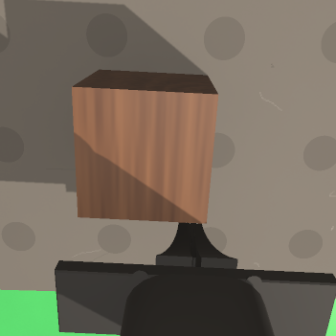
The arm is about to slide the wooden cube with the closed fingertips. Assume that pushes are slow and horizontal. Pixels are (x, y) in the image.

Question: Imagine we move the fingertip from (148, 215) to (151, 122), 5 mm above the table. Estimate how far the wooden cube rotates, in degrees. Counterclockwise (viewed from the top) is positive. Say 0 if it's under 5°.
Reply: 0

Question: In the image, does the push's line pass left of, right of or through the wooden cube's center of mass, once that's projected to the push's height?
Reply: Through it

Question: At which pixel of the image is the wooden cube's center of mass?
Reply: (148, 140)
